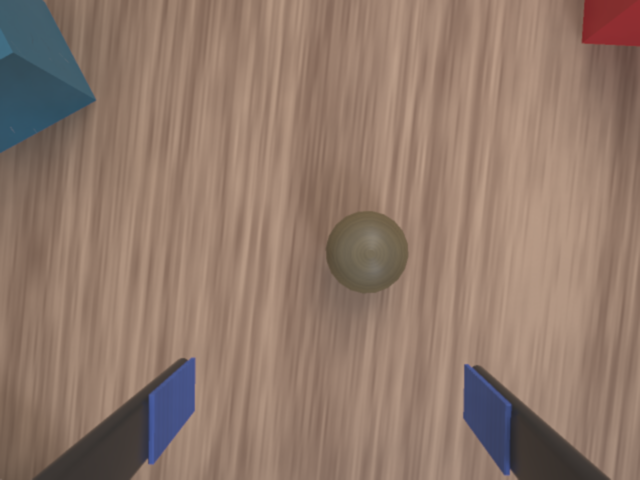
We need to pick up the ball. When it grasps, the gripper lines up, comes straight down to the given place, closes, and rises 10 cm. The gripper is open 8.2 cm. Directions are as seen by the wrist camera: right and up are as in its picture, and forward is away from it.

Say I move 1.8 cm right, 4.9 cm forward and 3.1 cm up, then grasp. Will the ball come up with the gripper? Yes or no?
Yes

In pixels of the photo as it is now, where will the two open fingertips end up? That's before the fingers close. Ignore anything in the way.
[273, 272] and [467, 275]

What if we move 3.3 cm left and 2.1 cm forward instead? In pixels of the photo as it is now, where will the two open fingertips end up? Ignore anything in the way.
[121, 364] and [350, 369]

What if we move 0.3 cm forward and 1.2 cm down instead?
[198, 418] and [459, 426]

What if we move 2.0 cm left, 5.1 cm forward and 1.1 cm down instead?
[183, 369] and [375, 374]

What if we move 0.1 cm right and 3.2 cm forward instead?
[222, 355] and [436, 360]

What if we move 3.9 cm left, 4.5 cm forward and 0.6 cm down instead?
[132, 362] and [330, 367]

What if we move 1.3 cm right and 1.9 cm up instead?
[238, 322] and [506, 328]
